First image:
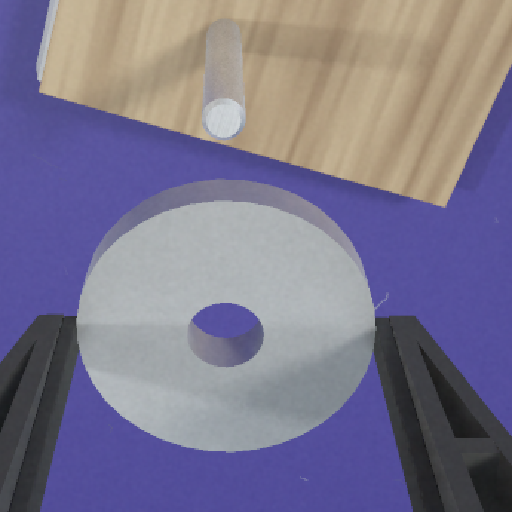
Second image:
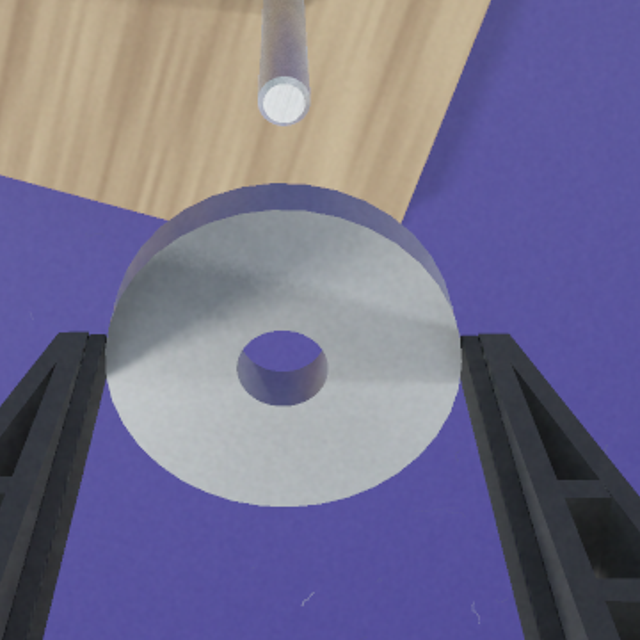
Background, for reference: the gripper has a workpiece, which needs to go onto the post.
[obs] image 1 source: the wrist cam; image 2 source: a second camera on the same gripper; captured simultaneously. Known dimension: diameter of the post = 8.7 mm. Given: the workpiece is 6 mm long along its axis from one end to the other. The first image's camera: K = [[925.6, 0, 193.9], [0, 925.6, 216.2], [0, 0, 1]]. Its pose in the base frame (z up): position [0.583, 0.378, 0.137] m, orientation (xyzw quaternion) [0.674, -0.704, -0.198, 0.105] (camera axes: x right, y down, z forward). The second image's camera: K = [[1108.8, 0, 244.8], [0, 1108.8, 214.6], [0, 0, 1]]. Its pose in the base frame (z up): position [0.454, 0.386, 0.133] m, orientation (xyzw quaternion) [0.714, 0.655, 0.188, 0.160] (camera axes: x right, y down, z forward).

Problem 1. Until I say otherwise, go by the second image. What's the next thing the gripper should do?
It's lined up and straight, so guide it straight on.
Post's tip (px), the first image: (223, 121)
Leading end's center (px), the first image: (225, 307)
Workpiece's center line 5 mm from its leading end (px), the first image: (225, 329)
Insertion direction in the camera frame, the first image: [0.03, -0.45, 0.89]
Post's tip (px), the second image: (284, 103)
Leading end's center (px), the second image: (282, 335)
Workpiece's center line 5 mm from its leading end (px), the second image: (282, 361)
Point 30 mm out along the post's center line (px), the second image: (284, 182)
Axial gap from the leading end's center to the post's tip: 68.4 mm
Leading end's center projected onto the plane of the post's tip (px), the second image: (282, 104)
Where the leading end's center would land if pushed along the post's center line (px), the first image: (225, 120)
